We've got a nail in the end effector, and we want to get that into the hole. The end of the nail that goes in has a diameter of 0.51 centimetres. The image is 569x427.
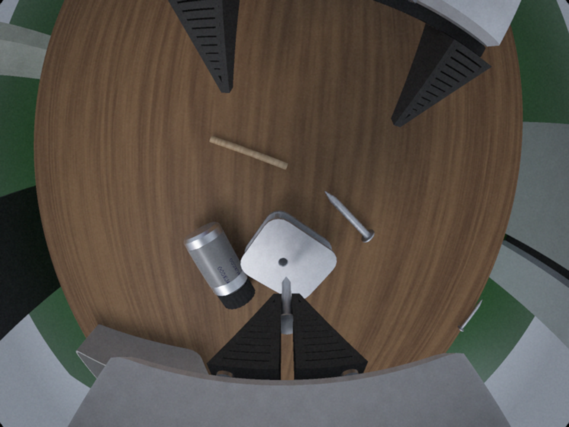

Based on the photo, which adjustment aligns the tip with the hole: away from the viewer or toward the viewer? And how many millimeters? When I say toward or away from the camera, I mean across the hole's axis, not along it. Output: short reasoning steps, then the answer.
Tip at (286, 277), hole at (283, 262)
Gap along the axis ≈ 9.1 mm
Pushed straight in, it lands at (286, 269)
Its miss has a component of 7.2 px away from the viewer
Scale that way ≈ 1.33 px/mm
Offset = 7.2 / 1.33 = 5.4 mm
Final answer: 5.4 mm toward
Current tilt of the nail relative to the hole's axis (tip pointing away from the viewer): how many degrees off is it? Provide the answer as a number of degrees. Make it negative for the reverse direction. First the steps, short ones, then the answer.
If it were straight, the nail would be seen about 33° from end-on
It's seen about 27° from end-on
Its tail end leans 33 - 27 = 6° toward the viewer, so its tip points away from the viewer
Final answer: 6
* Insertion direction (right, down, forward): [0.00, -0.29, 0.96]
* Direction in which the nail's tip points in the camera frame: [0.00, -0.19, 0.98]
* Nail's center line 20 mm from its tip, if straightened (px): (286, 297)
